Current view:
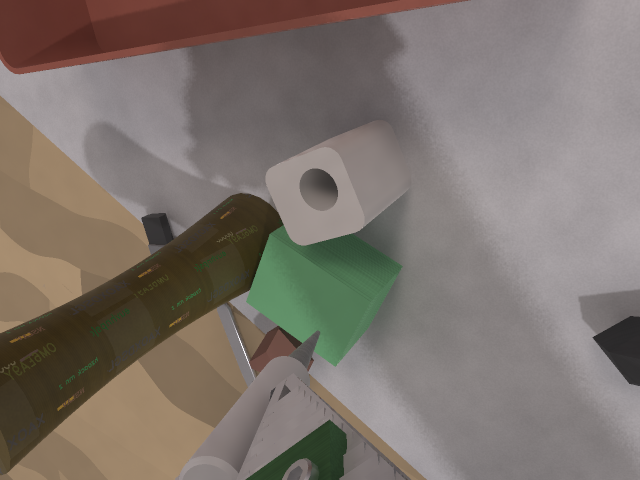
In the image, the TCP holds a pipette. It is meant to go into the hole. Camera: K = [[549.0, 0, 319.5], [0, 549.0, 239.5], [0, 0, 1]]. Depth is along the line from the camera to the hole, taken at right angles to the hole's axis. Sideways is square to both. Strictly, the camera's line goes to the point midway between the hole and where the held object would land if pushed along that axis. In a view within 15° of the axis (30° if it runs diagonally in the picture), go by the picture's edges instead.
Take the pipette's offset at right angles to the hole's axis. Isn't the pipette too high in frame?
No

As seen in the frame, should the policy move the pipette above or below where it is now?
Above

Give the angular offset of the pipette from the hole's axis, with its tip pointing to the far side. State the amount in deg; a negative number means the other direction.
22.8
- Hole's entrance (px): (318, 189)
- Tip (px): (317, 332)
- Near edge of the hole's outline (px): (331, 177)
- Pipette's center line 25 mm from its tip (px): (298, 361)
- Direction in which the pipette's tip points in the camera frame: [0.22, -0.16, 0.96]
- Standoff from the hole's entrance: 29 mm
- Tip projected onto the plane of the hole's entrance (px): (356, 292)
